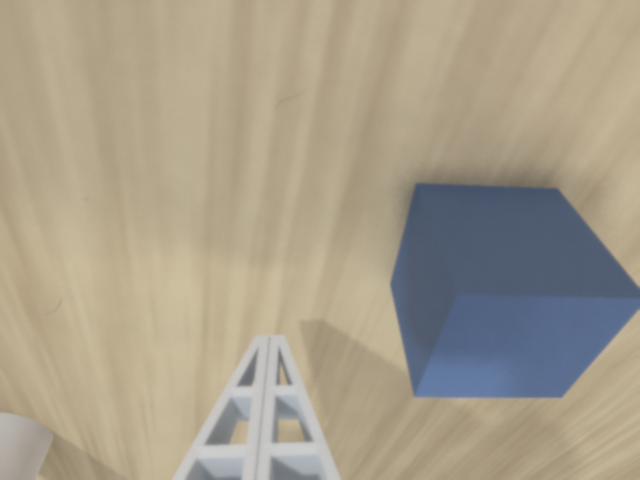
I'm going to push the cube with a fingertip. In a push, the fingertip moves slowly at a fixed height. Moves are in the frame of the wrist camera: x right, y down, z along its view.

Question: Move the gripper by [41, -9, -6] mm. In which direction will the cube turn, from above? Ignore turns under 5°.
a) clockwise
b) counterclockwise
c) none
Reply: c

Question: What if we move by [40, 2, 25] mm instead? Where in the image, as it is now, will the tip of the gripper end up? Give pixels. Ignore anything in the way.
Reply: [413, 326]

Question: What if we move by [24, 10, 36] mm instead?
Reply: [358, 346]
